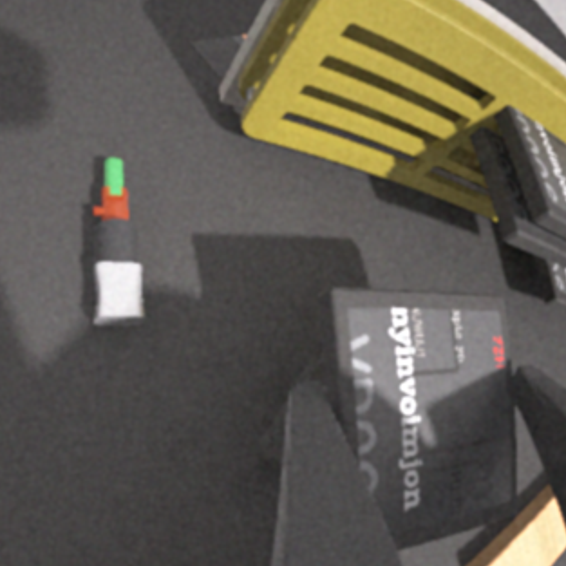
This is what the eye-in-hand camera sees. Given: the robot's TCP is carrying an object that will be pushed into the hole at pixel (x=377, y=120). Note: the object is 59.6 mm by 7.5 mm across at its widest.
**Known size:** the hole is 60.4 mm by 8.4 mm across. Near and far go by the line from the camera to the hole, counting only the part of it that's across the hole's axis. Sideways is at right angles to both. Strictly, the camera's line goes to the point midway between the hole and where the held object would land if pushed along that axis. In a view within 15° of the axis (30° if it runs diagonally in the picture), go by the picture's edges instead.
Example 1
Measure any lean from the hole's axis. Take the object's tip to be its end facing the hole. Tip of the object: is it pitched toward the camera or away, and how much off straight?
Toward, 12.0°
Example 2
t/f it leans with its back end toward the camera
false
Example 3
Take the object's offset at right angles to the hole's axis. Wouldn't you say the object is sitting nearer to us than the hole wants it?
Yes
